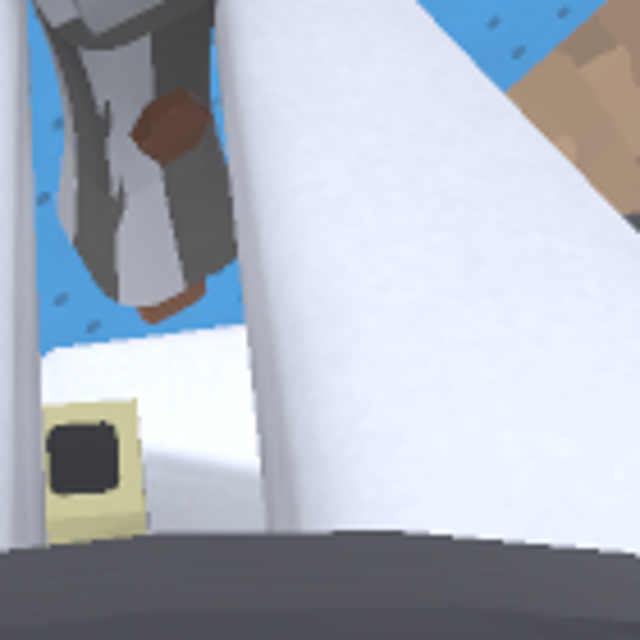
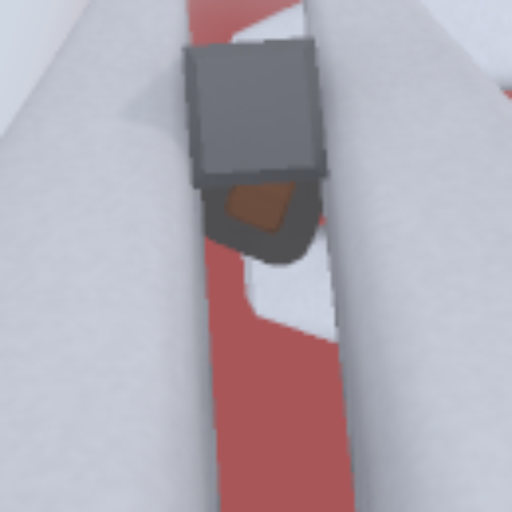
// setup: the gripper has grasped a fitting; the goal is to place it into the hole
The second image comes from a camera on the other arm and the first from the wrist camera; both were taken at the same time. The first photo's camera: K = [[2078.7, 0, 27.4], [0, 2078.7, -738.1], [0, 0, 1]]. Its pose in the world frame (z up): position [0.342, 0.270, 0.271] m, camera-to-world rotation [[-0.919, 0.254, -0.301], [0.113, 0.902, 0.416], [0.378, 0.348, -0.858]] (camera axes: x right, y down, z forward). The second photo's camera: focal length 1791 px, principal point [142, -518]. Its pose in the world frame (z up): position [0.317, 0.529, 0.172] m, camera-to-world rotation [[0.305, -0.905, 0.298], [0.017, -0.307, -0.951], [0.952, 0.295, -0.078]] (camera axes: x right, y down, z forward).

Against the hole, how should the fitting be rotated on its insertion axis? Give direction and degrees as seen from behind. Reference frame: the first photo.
Clockwise 25°

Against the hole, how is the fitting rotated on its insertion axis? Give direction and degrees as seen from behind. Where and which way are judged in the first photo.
Anticlockwise 25°

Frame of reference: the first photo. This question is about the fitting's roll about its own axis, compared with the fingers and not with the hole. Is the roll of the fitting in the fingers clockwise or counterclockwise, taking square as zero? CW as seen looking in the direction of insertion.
counterclockwise

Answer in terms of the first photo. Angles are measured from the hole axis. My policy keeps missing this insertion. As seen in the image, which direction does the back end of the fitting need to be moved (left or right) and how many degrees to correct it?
Right, 2 degrees

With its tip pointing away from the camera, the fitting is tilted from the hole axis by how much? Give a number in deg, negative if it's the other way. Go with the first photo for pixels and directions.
1
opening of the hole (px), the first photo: [82, 457]
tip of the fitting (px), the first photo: [162, 287]
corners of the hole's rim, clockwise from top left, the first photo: [46, 425], [116, 420], [120, 491], [48, 496]
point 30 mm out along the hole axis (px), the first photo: [47, 156]
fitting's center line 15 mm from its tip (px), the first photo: [140, 129]
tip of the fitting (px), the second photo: [259, 196]
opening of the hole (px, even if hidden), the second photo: [254, 111]
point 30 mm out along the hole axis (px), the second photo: [254, 111]
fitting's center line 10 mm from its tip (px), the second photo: [261, 186]
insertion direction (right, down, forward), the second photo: [-0.06, -0.33, -0.94]
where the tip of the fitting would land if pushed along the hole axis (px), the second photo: [260, 208]
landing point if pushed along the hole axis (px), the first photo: [175, 449]
